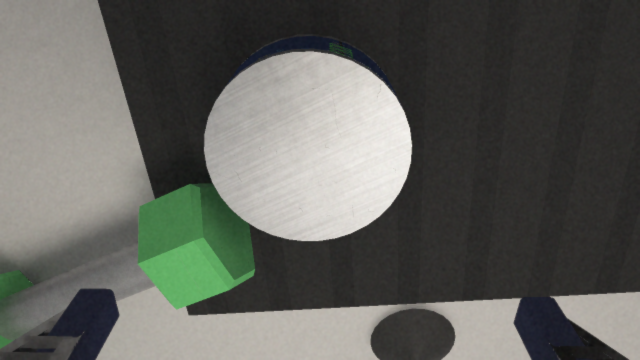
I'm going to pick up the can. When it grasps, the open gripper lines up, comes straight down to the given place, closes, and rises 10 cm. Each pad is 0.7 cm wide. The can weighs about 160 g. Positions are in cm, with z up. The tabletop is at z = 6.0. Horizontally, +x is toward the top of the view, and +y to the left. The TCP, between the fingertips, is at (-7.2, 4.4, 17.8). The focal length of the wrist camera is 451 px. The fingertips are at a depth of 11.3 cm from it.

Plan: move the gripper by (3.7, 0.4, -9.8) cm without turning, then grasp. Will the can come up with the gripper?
No

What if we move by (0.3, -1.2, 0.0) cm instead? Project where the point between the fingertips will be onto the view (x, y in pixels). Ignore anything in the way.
(364, 297)

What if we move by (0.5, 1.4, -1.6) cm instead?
(266, 250)

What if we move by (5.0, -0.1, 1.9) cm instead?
(320, 155)

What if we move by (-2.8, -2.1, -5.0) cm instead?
(373, 266)
